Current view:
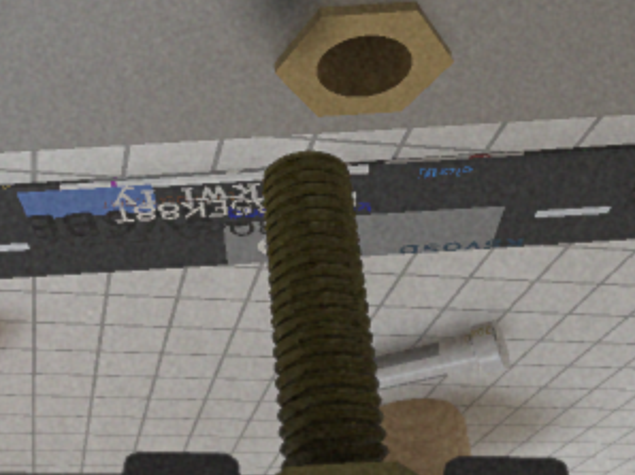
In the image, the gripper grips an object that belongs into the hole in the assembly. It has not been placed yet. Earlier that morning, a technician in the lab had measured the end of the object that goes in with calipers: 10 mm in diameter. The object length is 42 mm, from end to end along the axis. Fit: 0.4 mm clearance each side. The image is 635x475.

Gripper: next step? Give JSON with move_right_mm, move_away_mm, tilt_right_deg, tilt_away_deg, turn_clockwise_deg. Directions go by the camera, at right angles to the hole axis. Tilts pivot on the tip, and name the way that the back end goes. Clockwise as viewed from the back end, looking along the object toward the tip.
{"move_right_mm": 8.0, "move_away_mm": -3.8, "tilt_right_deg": 0, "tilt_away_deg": 2, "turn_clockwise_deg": 0}
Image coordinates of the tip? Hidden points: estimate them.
(305, 175)
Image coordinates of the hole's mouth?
(364, 67)
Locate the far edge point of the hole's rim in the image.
(366, 96)
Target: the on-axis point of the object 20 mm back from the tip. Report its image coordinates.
(322, 341)
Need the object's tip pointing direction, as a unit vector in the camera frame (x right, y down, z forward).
[-0.04, -0.79, 0.61]
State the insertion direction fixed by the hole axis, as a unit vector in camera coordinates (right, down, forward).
[-0.04, -0.81, 0.58]
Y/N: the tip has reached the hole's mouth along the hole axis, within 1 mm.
no
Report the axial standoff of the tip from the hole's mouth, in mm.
11.0 mm
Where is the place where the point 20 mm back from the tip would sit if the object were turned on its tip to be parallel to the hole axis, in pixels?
(322, 344)
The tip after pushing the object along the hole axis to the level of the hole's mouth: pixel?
(297, 97)
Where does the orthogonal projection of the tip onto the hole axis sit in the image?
(376, 146)
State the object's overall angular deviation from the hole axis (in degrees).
2°
